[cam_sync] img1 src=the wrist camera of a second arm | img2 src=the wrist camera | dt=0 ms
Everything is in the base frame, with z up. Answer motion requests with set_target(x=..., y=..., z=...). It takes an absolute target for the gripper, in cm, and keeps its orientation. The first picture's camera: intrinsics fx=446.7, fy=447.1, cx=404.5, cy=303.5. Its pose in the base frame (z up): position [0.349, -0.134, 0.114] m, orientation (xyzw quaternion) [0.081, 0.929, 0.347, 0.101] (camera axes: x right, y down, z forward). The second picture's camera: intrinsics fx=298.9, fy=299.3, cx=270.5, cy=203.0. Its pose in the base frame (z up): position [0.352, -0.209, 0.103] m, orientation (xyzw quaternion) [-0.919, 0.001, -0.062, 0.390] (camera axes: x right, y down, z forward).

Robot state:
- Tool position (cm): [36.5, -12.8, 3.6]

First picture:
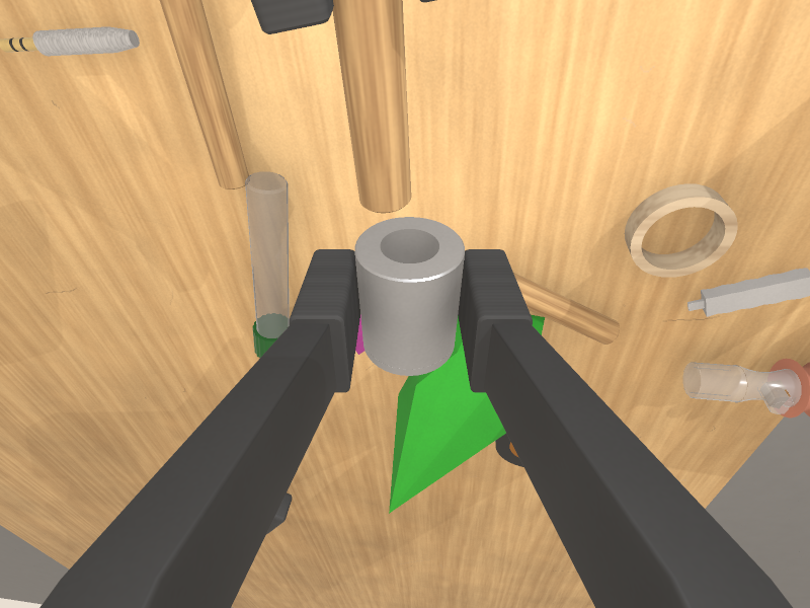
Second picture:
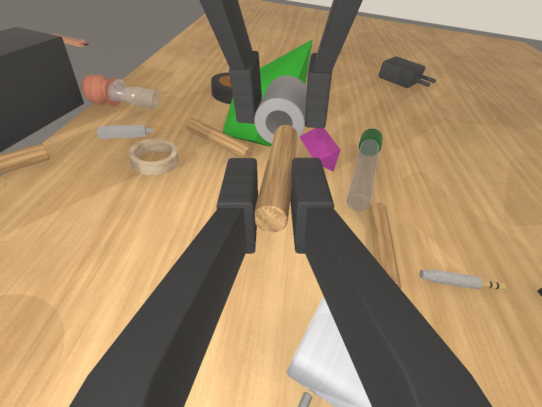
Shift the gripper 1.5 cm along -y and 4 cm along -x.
set_target(x=32.5, y=-14.3, z=3.6)
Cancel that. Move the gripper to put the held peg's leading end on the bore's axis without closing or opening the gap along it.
set_target(x=36.0, y=-12.7, z=3.5)
